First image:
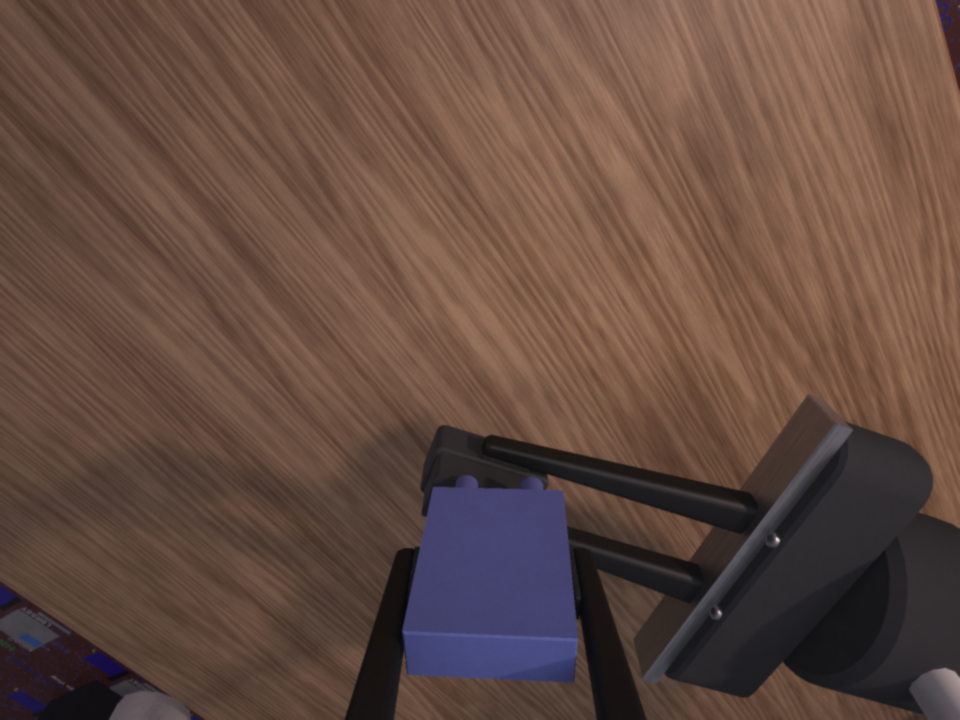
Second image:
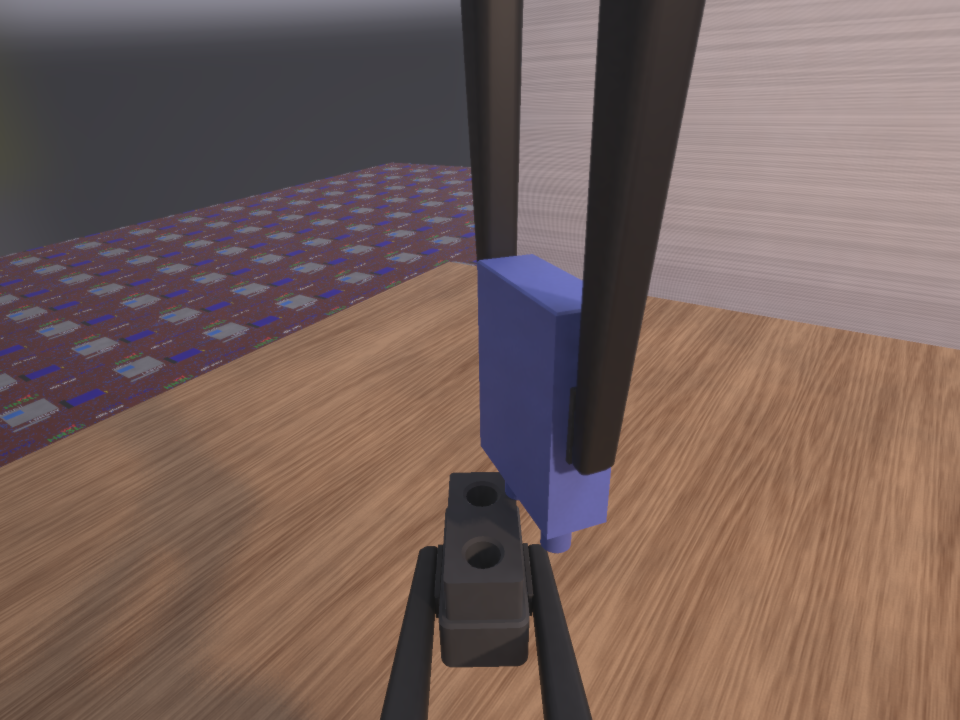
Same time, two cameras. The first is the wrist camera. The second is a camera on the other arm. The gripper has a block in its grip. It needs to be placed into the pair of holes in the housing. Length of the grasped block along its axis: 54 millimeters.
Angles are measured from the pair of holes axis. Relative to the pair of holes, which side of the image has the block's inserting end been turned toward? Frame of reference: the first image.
Right
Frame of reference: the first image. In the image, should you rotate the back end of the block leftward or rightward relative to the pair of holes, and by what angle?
Rightward, 3°
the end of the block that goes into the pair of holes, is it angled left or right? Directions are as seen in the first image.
right
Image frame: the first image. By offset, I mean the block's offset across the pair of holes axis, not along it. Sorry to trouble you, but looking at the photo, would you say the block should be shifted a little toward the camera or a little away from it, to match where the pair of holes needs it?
away
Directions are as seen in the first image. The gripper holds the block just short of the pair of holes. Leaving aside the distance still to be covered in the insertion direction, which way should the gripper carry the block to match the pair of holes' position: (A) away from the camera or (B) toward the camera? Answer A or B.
A
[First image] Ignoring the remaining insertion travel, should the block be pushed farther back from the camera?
Yes.
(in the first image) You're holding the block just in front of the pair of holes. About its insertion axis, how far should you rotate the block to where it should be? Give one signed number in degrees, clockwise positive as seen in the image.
+21°
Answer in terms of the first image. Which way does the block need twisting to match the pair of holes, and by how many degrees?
Clockwise, 21°
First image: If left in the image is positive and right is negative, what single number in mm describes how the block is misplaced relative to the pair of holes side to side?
-4.4 mm
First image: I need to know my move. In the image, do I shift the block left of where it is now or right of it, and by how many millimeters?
Left of it, 4.4 mm
